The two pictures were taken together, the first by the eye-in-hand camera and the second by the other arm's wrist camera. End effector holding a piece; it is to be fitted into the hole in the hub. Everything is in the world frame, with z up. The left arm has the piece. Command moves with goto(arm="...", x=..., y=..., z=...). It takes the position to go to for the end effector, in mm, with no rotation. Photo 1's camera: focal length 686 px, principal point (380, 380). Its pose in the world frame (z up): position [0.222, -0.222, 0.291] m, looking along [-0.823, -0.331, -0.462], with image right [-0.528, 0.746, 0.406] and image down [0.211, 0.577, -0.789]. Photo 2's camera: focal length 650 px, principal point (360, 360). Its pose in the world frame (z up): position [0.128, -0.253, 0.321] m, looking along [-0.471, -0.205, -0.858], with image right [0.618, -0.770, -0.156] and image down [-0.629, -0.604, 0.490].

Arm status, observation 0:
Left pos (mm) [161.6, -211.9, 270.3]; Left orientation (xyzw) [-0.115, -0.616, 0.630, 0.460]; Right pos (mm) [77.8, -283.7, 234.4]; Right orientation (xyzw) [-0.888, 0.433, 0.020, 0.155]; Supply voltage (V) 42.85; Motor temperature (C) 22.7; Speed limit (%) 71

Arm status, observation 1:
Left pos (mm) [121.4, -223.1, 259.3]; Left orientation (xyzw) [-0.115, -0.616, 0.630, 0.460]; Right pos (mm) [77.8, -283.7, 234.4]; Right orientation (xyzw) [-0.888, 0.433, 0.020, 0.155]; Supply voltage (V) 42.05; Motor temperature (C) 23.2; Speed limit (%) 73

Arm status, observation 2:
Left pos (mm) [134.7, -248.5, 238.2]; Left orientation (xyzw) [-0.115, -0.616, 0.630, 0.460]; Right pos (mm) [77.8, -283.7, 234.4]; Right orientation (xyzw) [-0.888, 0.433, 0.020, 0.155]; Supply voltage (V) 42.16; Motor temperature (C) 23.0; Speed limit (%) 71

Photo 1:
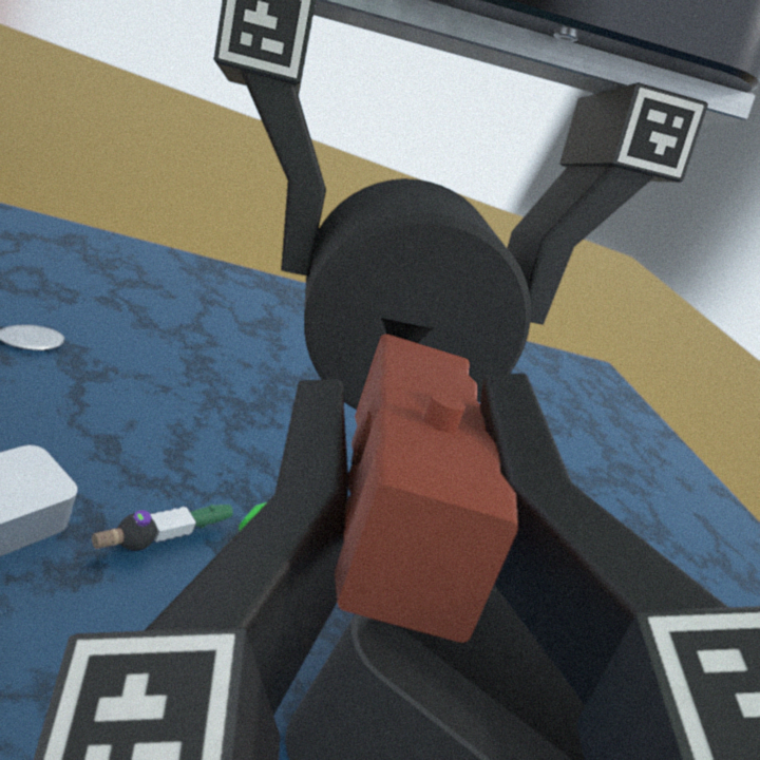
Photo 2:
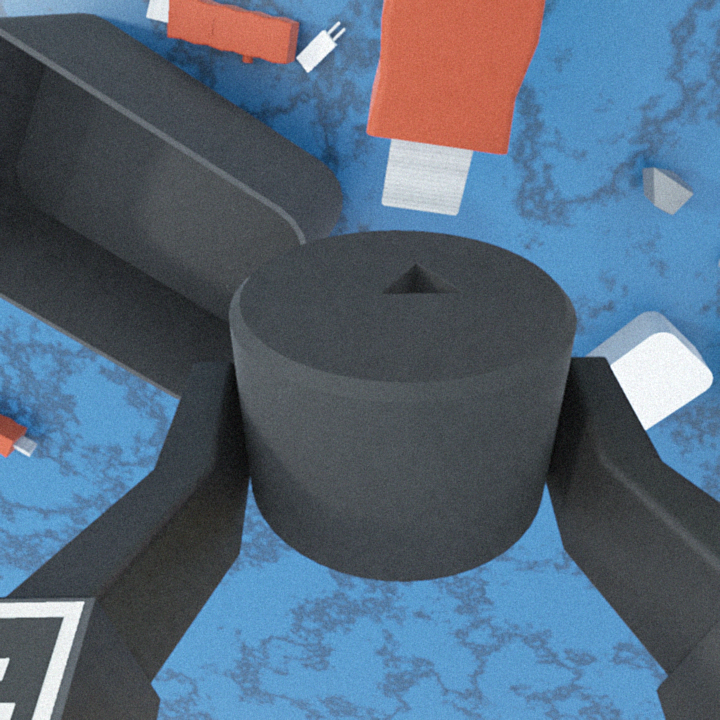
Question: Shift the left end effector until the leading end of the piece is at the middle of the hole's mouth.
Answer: goto(arm="left", x=125.9, y=-256.5, z=239.1)
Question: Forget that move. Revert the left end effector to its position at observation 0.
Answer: goto(arm="left", x=161.6, y=-211.9, z=270.3)
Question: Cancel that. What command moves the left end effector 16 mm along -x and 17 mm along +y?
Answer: goto(arm="left", x=118.7, y=-231.5, z=238.2)
